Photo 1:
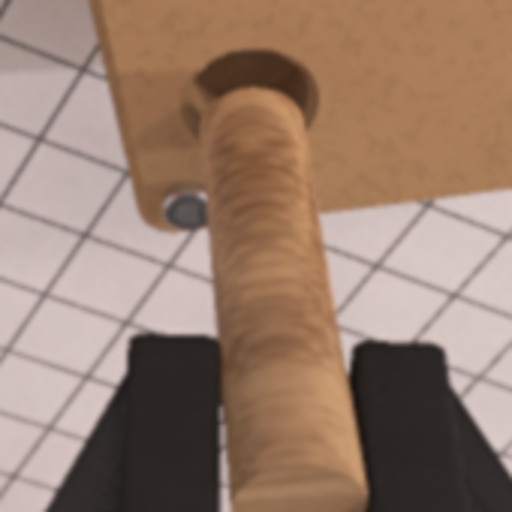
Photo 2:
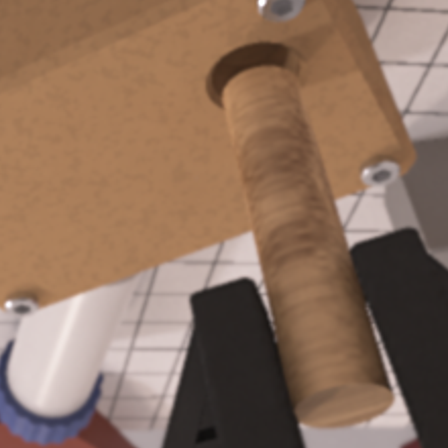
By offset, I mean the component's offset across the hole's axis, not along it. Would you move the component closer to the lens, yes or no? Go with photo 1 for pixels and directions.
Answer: Yes

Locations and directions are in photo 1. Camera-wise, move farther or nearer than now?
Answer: Nearer

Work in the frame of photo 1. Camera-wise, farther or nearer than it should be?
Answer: Farther
